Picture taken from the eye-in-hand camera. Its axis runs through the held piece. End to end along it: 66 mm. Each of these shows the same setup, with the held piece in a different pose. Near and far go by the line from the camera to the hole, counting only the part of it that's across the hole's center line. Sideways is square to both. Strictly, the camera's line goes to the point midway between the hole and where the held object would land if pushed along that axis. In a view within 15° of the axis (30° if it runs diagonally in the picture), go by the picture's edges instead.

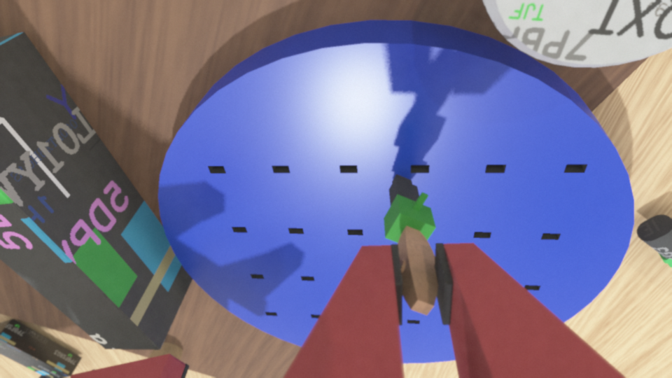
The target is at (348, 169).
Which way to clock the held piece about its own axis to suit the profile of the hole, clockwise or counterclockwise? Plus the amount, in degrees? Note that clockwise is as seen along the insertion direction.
Counterclockwise, 27.4°

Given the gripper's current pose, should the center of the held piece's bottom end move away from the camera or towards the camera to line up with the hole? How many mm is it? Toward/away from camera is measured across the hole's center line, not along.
Towards, 3.2 mm

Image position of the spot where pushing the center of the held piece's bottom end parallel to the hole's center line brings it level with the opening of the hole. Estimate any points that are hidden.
(401, 179)

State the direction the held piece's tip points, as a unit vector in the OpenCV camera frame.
[0.06, -0.49, 0.87]

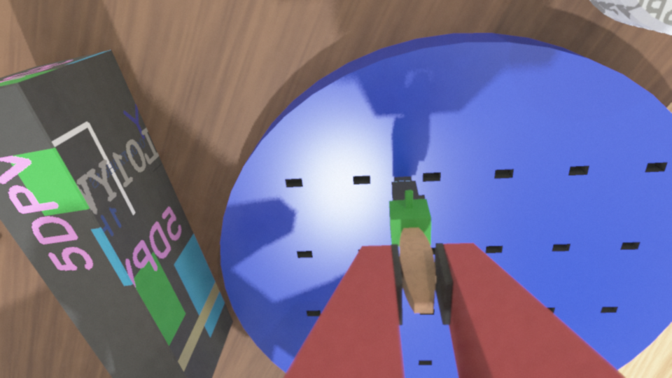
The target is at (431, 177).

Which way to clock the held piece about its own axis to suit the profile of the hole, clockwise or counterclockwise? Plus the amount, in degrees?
Clockwise, 0.7°

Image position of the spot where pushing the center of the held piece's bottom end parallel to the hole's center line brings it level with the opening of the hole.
(402, 178)

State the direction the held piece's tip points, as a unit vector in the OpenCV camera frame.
[0.06, -0.49, 0.87]

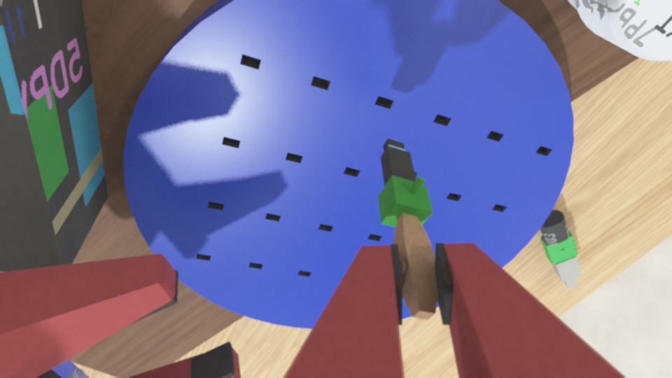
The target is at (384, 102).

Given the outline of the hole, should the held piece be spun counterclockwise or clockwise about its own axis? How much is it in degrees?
Counterclockwise, 1.0°

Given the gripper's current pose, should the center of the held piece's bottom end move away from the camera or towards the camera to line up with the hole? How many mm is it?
Towards, 3.9 mm

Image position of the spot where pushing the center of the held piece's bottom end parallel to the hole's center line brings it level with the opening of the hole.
(381, 112)

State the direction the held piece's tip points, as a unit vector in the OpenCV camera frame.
[-0.02, -0.73, 0.68]

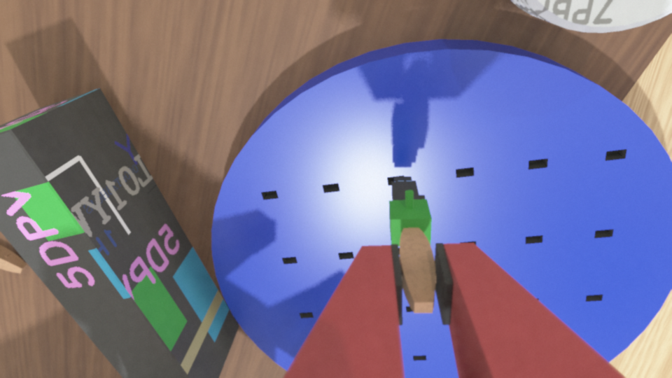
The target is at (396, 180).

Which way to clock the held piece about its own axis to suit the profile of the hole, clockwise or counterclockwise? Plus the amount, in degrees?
Counterclockwise, 6.0°

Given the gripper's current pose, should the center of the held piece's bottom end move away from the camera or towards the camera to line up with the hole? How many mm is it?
Away, 3.6 mm

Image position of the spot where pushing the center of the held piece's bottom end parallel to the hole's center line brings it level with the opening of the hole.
(401, 172)

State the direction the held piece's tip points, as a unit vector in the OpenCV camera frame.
[0.06, -0.49, 0.87]

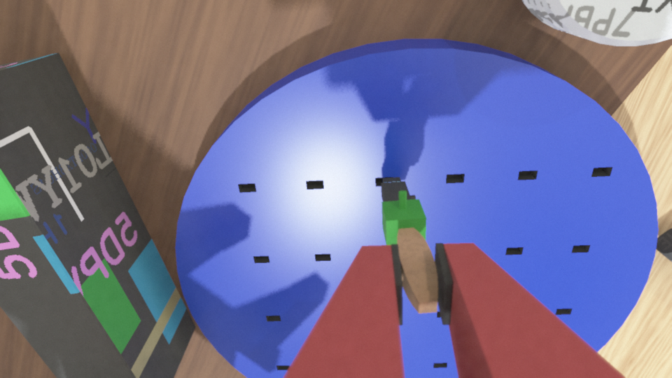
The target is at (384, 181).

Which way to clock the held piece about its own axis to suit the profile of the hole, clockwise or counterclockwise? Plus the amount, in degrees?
Clockwise, 0.6°

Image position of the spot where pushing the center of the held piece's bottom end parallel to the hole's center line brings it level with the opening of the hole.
(391, 181)

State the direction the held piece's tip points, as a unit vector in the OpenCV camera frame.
[-0.02, -0.48, 0.88]

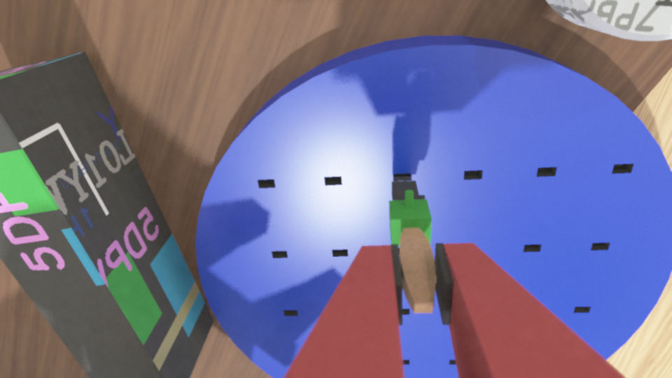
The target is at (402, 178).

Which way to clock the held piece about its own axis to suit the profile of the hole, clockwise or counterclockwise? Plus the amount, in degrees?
0.0°

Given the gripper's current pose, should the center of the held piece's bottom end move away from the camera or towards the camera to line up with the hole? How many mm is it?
0.0 mm

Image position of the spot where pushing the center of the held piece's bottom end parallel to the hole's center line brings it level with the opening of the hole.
(402, 178)

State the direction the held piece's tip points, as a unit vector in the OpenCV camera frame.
[0.06, -0.49, 0.87]

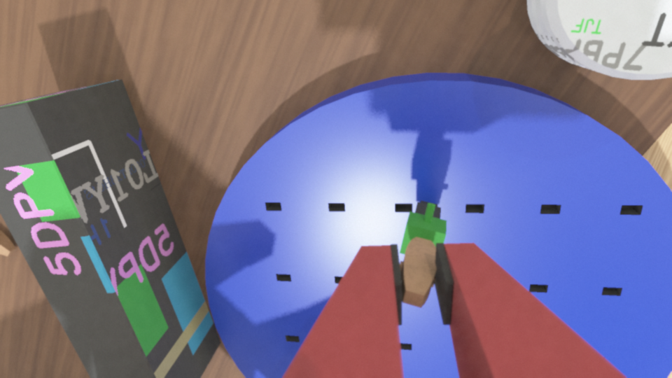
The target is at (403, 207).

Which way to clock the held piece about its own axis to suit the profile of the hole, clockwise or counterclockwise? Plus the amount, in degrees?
Counterclockwise, 11.9°

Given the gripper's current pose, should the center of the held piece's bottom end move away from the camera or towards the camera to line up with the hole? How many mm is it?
Away, 0.7 mm

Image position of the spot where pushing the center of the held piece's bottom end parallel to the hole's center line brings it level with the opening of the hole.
(428, 205)

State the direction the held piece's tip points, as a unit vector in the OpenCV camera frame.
[0.26, -0.30, 0.92]

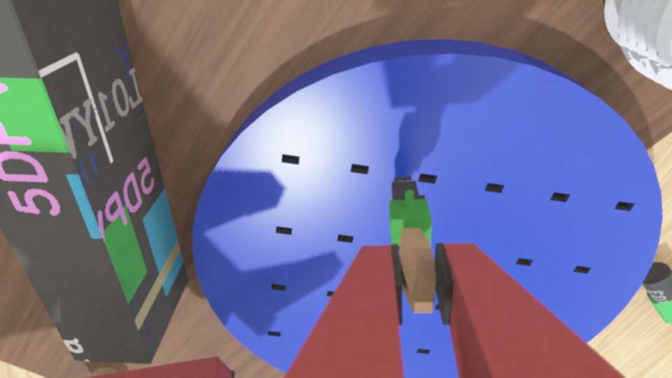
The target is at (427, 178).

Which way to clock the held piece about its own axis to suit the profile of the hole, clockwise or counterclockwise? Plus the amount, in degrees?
Clockwise, 13.1°

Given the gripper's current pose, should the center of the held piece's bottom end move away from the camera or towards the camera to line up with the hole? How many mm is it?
Away, 3.9 mm

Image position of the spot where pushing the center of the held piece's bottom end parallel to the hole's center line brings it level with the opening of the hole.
(401, 176)

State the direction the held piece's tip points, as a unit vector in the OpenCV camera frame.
[0.06, -0.49, 0.87]
